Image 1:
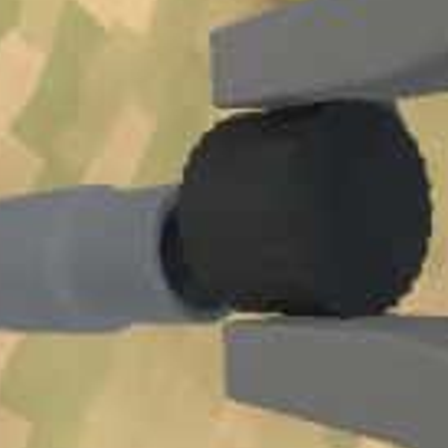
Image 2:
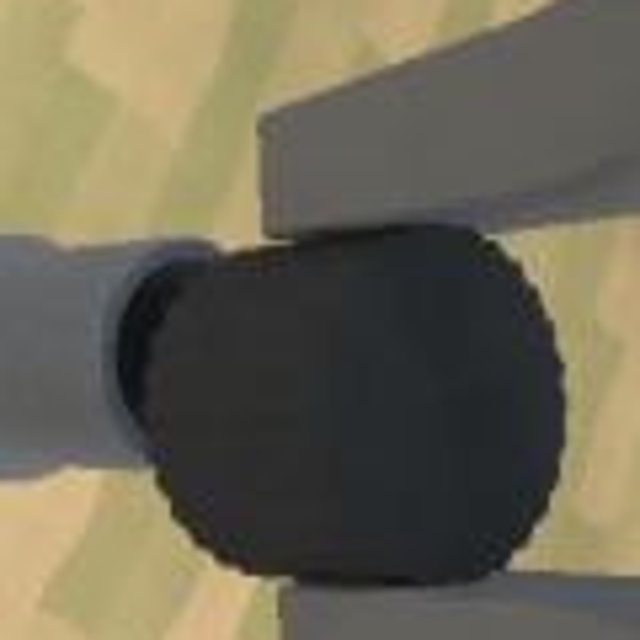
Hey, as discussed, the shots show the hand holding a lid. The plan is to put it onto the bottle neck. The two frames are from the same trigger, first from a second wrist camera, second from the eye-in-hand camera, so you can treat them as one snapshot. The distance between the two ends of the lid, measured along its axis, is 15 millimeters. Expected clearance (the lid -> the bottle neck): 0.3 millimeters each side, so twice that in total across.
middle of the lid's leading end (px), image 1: (251, 213)
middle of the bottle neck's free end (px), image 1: (204, 251)
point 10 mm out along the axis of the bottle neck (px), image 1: (267, 247)
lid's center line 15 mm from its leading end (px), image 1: (361, 208)
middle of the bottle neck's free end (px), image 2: (189, 355)
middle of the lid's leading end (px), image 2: (268, 412)
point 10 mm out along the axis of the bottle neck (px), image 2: (292, 353)
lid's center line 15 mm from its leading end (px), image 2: (446, 404)
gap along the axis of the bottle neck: 7.9 mm
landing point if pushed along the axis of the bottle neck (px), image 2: (188, 411)
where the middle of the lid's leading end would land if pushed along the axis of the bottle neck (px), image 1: (202, 218)
